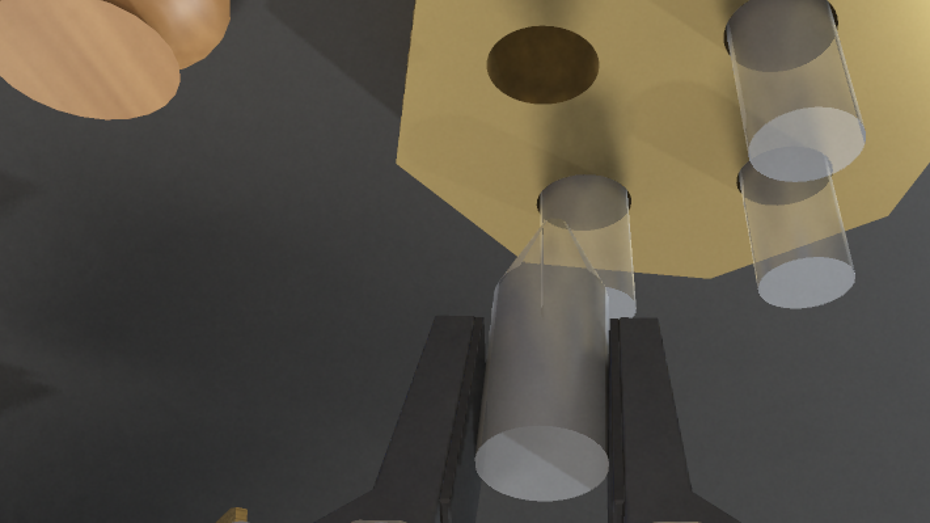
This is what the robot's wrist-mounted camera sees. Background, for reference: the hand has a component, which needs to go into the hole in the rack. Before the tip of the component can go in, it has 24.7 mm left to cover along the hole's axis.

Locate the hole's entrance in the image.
[543, 66]
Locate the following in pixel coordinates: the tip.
[555, 227]
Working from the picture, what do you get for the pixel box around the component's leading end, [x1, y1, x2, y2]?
[541, 218, 568, 236]
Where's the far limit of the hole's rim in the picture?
[543, 104]
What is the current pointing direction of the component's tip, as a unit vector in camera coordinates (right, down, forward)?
[-0.01, -0.64, 0.77]
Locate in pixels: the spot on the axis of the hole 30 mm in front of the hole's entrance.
[544, 198]
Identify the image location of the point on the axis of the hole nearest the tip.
[544, 172]
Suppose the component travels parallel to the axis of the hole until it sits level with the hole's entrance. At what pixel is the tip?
[553, 124]
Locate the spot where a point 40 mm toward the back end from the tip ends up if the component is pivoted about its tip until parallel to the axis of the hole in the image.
[559, 440]
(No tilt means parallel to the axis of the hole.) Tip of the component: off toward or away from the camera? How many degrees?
Away, 10.8°
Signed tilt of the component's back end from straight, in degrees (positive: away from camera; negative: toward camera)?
-10.8°
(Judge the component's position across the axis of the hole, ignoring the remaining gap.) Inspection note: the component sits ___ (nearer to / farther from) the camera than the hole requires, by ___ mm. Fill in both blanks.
Farther from, 16.2 mm
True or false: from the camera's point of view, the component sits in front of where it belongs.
False
